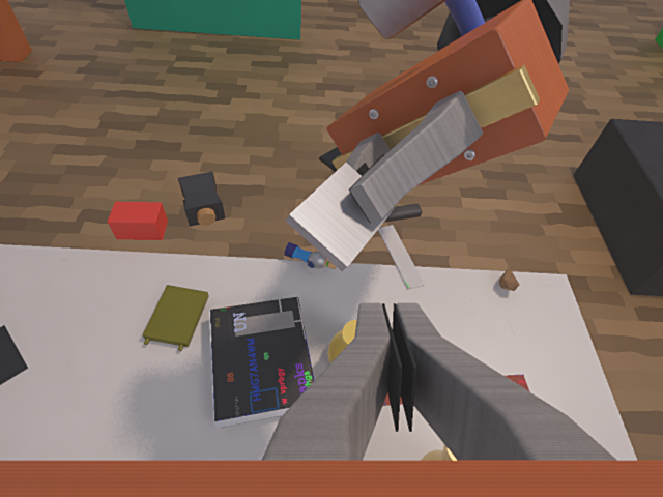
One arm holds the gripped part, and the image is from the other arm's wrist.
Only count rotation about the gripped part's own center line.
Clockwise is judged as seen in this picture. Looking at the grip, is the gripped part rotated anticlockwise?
Yes
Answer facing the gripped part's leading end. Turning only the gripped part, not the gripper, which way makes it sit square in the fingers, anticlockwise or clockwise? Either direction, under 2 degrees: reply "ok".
Clockwise
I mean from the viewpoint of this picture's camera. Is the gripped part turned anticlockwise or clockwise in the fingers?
Anticlockwise
